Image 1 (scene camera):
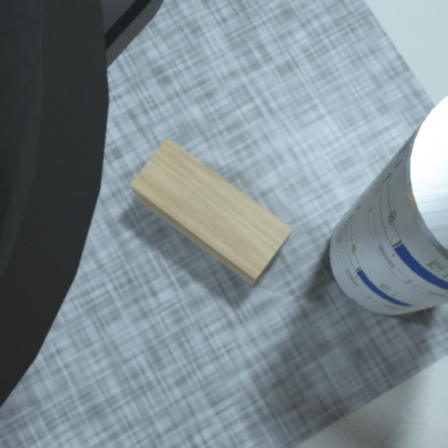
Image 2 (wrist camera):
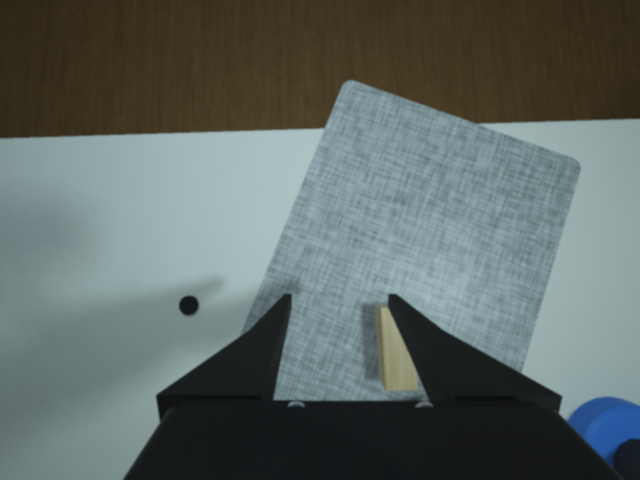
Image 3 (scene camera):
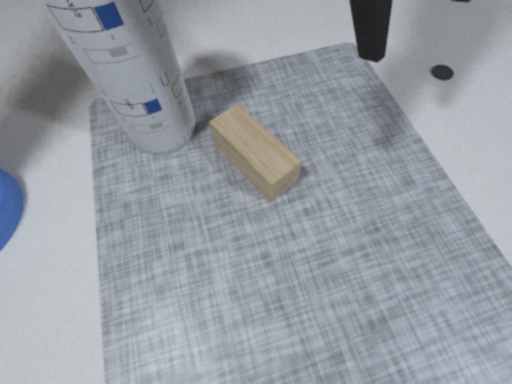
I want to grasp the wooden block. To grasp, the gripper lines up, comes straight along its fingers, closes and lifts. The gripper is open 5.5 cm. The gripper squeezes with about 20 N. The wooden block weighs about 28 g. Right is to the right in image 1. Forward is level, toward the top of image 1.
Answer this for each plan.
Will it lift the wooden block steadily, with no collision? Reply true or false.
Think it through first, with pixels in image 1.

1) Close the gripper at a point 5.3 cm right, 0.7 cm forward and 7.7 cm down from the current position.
Open fingertips: (128, 269) and (214, 167)
Their height above the table: 3.0 cm
Way in: clear.
Between the pads: nothing. They close 0.1 cm short of it.
Answer: false
